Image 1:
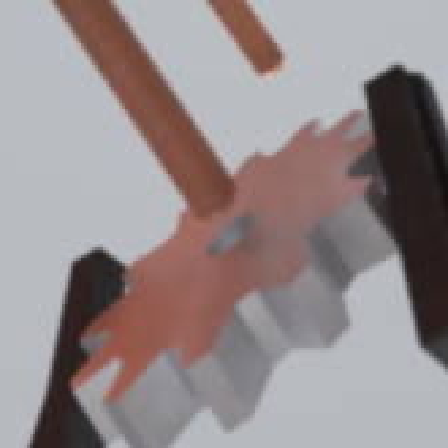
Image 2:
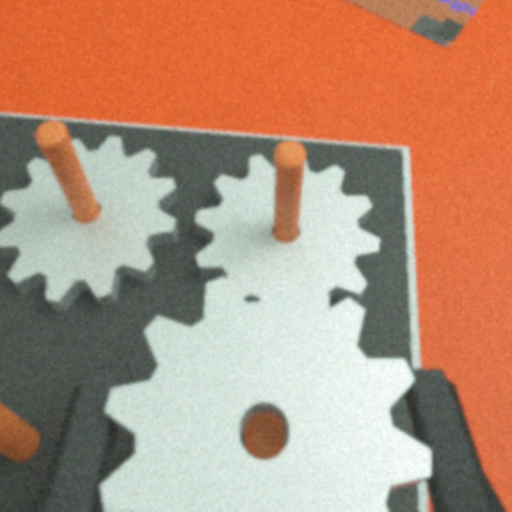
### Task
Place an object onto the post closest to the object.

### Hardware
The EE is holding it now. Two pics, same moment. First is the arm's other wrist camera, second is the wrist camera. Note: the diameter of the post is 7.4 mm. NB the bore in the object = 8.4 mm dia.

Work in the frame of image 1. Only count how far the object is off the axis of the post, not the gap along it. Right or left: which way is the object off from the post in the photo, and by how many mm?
Left, 0.9 mm

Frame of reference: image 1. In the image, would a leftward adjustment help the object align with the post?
No

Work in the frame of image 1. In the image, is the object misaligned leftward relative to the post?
Yes

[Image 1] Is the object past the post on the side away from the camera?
No

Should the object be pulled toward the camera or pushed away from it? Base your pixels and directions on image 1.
pushed

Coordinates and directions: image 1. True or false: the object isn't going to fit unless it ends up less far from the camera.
False
